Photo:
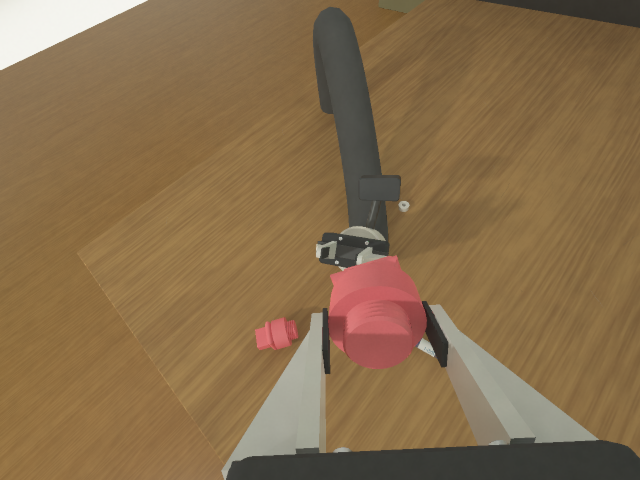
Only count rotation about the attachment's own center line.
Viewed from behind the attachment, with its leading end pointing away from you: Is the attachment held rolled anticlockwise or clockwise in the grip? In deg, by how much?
Anticlockwise, 16 deg
